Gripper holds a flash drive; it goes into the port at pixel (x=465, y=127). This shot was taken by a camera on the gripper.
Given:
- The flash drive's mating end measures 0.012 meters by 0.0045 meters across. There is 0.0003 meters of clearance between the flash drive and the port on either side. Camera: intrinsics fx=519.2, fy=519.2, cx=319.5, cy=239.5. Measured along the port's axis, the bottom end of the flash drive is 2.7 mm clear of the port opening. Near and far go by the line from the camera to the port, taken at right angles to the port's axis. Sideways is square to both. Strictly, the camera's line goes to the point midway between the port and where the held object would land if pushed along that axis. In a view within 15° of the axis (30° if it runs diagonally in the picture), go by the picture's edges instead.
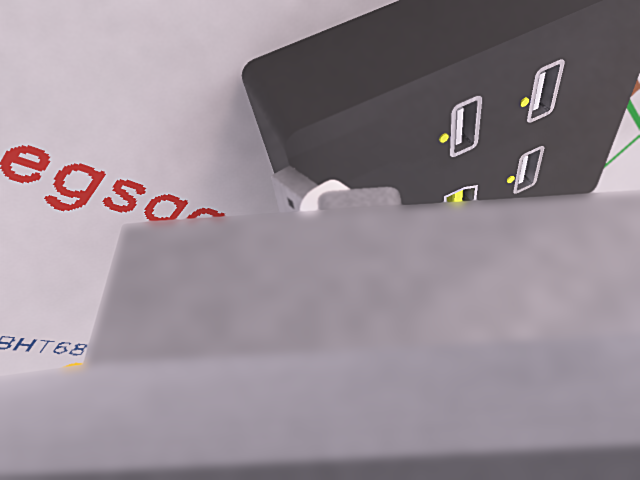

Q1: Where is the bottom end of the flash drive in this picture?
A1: [285, 195]
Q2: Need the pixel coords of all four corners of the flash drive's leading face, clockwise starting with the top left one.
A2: [269, 175], [289, 164], [300, 213], [282, 224]
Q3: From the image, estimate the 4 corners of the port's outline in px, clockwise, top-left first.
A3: [456, 108], [477, 99], [473, 144], [453, 153]
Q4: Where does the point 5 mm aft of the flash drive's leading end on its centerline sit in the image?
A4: [301, 207]
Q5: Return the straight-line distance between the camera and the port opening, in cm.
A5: 11.7 cm
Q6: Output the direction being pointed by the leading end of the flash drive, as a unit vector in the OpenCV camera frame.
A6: [-0.60, -0.48, 0.63]
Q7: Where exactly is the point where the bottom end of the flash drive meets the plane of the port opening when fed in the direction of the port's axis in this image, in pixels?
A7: [280, 186]
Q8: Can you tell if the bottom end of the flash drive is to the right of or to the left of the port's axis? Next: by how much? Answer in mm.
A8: 36.2 mm left
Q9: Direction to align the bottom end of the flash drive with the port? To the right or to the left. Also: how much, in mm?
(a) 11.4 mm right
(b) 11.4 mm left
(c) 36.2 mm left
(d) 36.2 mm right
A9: d
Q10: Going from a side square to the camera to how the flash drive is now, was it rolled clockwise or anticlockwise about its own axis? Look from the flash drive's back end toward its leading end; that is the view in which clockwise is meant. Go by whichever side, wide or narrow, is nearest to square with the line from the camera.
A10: Clockwise
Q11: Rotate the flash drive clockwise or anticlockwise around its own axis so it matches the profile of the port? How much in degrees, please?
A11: 7 degrees anticlockwise
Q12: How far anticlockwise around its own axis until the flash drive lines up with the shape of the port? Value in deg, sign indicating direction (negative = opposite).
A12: +7
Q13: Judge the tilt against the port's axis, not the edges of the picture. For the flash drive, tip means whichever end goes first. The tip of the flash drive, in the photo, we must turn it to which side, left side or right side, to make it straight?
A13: right
